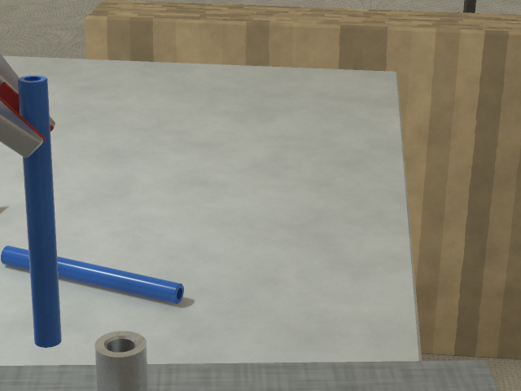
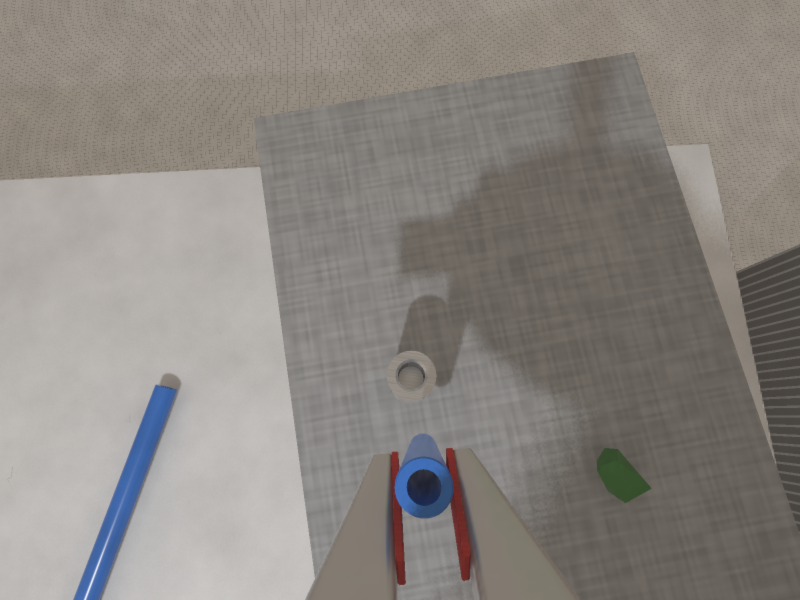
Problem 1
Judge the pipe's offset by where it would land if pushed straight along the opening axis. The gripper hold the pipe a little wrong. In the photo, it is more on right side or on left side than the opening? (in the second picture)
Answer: Right side
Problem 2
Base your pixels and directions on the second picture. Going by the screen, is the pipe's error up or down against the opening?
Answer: The error is down on the screen.
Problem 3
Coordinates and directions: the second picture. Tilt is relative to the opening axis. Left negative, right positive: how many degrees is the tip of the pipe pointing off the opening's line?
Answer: 2.1°
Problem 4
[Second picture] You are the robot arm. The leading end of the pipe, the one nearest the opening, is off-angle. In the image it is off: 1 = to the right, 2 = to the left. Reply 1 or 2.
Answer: 1
